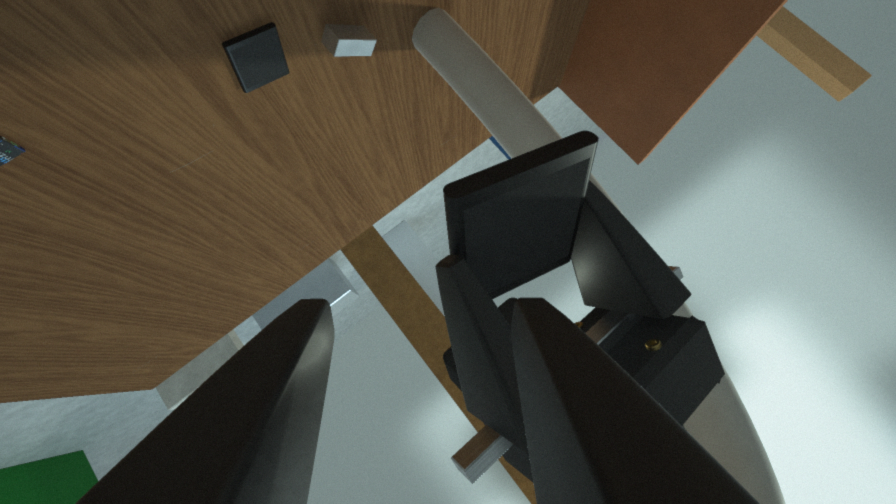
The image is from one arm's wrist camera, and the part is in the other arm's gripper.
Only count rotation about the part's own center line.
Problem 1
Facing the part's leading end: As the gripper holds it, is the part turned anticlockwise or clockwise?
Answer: clockwise
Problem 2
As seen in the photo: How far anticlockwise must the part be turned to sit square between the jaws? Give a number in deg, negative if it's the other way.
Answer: +12.6
